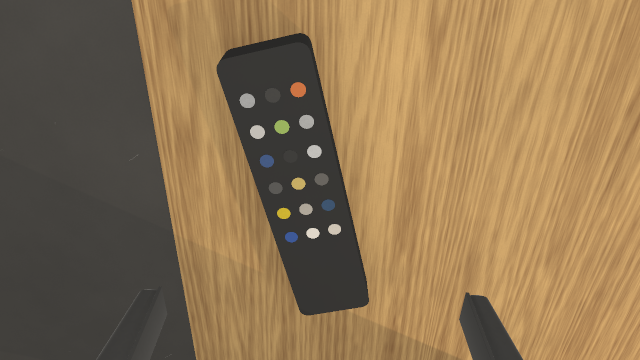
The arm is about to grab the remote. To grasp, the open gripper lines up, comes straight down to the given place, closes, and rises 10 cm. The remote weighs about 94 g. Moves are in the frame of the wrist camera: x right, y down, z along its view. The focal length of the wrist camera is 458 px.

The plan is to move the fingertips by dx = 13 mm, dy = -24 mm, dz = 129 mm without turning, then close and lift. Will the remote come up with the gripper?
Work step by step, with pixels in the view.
Open fingertips: [268, 193] and [411, 196]
Their height above the table: 6 mm
Way in: a finger hits the remote at [265, 212].
Answer: No.
